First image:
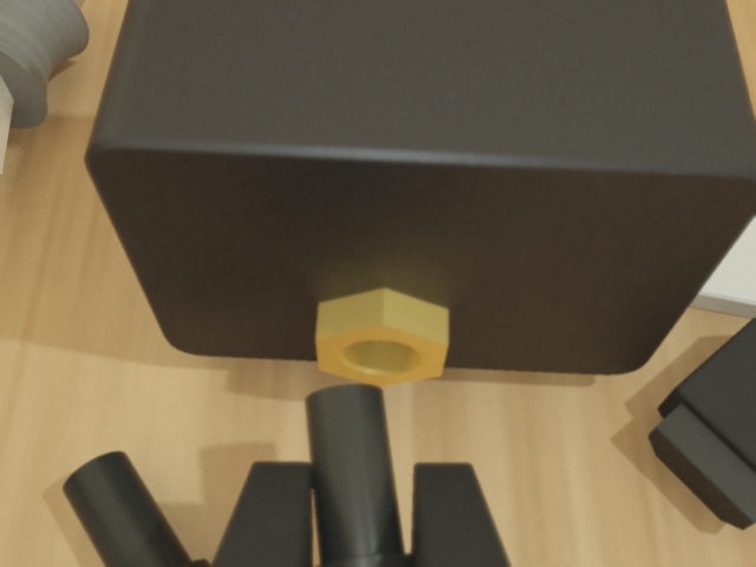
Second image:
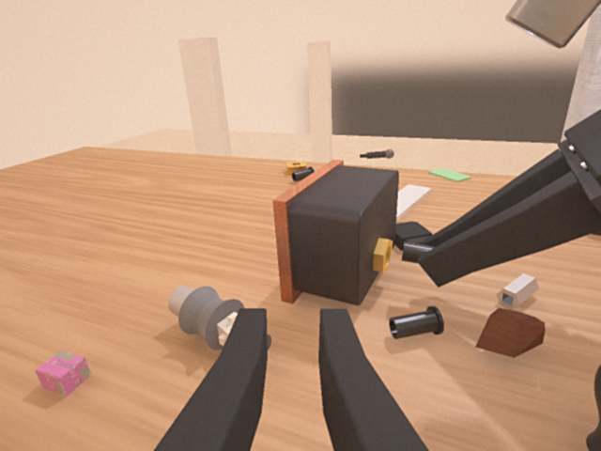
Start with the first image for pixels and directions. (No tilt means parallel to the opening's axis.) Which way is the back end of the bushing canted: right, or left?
It's canted right.
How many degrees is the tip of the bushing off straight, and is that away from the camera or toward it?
4.9°, toward the camera
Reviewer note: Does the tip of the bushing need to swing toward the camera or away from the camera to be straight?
The tip needs to swing 4.9° away from the camera.
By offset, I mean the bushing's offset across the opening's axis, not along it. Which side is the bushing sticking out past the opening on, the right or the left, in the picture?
left
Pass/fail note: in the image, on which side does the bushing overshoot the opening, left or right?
Left
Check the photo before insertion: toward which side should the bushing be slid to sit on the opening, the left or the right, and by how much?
The right, 5.9 mm
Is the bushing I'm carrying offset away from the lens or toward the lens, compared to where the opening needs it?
It's offset toward the lens.
